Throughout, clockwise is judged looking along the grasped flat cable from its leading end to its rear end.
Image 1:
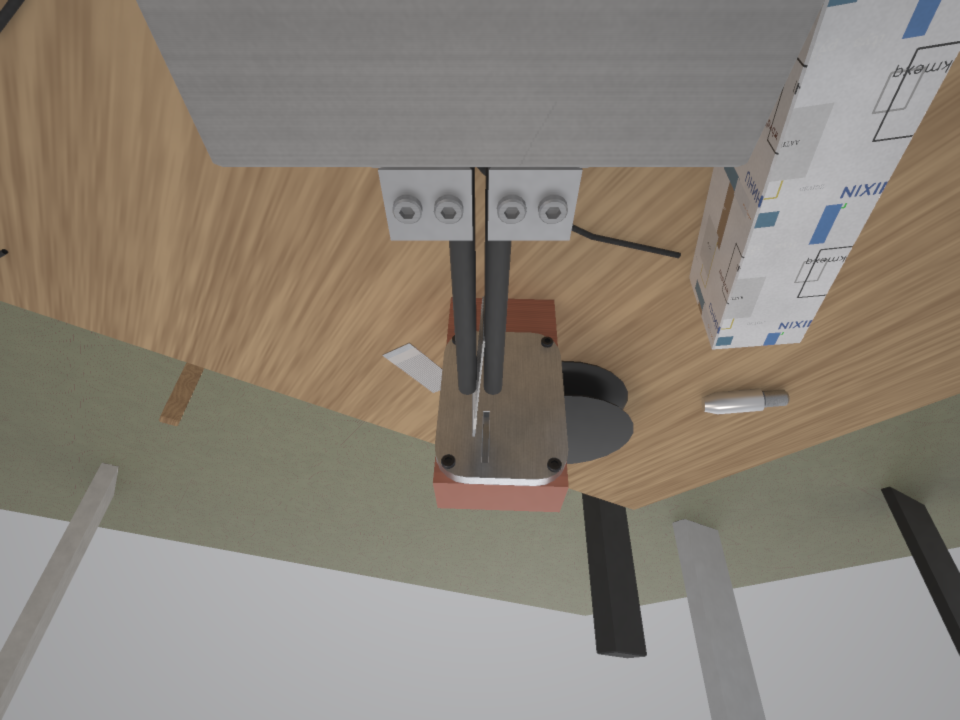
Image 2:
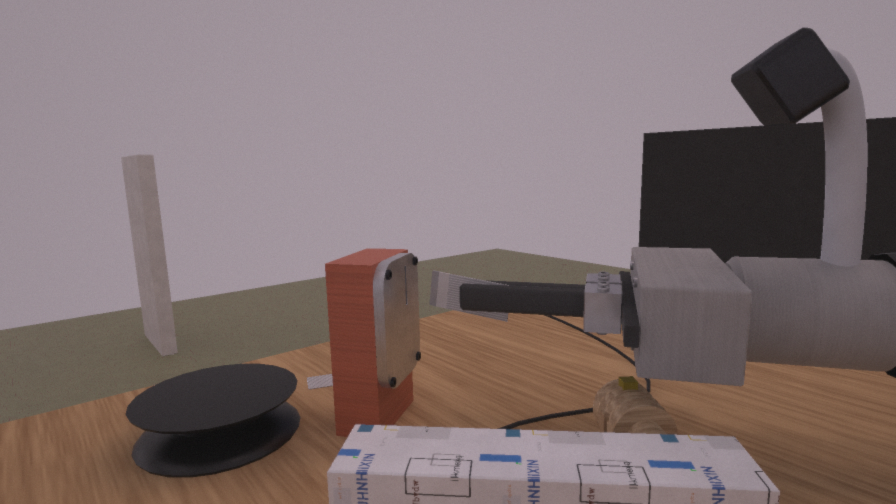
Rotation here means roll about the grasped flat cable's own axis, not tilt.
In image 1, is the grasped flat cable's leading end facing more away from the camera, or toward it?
away
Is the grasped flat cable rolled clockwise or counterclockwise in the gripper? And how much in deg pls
0 degrees
